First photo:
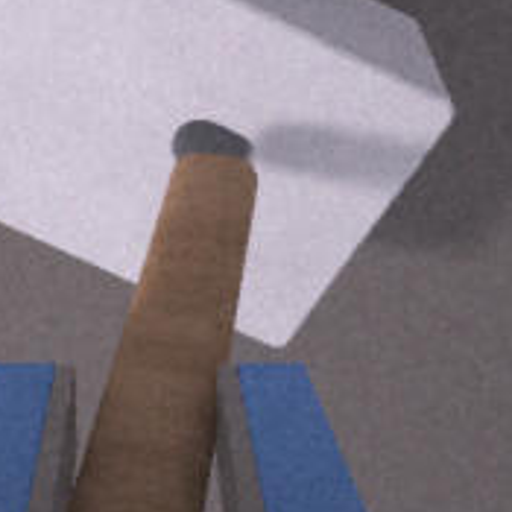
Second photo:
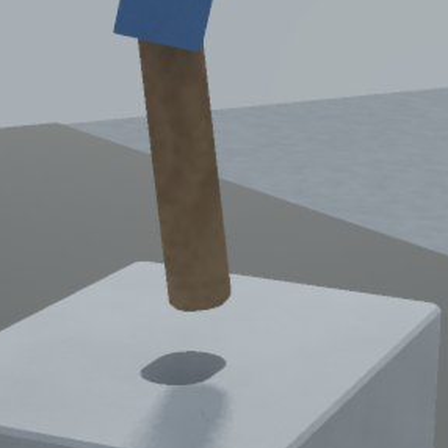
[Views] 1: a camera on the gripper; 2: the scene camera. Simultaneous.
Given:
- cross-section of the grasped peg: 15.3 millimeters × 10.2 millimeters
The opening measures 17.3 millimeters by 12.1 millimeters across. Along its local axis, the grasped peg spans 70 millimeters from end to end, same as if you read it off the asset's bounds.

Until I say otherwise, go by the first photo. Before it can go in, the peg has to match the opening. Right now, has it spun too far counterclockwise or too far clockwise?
counterclockwise

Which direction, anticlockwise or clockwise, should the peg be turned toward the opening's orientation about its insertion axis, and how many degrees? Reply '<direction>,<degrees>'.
clockwise,25

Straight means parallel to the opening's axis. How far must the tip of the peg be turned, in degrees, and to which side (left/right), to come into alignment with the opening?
2 degrees, left

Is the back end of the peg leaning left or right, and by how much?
Left, 2°

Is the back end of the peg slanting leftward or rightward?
It slants leftward.

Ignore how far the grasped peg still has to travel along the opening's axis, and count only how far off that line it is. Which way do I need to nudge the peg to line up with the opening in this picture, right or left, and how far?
Left, 1 mm

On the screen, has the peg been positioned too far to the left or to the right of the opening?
It has been positioned too far to the right.

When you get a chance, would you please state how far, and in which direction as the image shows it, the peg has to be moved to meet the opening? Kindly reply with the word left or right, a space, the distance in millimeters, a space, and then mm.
left 1 mm

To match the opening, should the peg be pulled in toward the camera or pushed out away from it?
Pushed out

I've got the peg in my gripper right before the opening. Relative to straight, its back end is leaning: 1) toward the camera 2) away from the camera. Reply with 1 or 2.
2
